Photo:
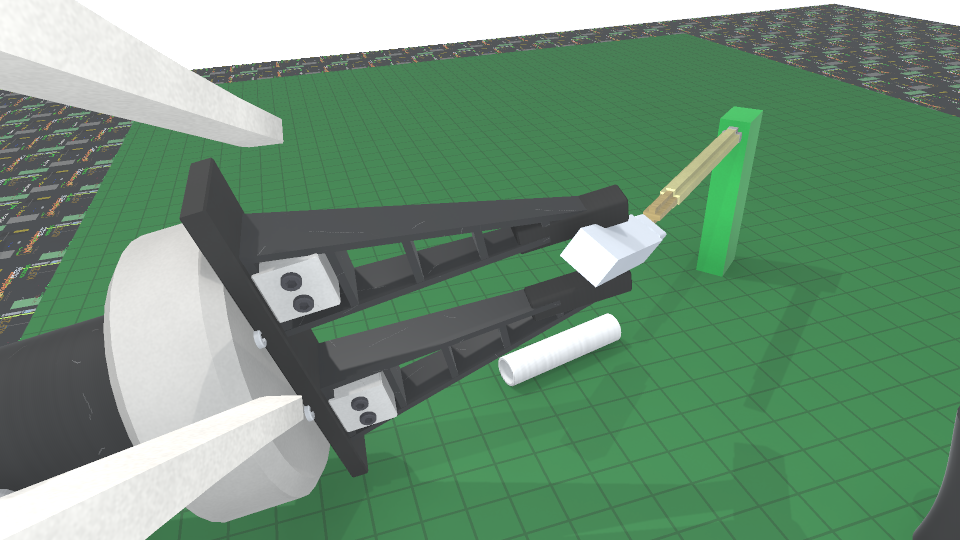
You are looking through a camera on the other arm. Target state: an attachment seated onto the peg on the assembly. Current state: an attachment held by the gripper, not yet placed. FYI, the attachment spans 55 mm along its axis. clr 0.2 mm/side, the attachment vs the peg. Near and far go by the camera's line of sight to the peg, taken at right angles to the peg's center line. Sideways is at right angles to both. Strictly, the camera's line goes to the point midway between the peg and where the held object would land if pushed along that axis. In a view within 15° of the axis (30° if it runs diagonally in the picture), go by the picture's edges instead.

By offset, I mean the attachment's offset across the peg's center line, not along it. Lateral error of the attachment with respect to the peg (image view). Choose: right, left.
Right
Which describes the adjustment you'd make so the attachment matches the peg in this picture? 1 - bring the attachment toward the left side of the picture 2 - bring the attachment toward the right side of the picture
1
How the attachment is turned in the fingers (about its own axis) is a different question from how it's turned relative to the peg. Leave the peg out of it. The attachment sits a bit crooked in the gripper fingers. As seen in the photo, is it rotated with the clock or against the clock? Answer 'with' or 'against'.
with
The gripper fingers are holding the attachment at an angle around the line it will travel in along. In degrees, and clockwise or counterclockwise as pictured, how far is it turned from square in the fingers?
29.8 degrees, clockwise
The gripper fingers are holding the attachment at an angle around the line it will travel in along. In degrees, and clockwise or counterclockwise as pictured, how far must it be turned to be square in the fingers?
29.8 degrees, counterclockwise
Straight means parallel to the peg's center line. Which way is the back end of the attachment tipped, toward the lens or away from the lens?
Toward the lens
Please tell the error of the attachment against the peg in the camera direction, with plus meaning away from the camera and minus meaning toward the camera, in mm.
-5 mm
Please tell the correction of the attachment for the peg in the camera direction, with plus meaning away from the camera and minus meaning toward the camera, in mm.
+5 mm
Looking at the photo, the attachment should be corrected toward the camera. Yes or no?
No
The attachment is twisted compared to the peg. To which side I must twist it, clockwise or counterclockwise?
Counterclockwise
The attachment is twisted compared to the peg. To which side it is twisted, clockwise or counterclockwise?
Clockwise
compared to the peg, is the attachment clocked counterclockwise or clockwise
clockwise
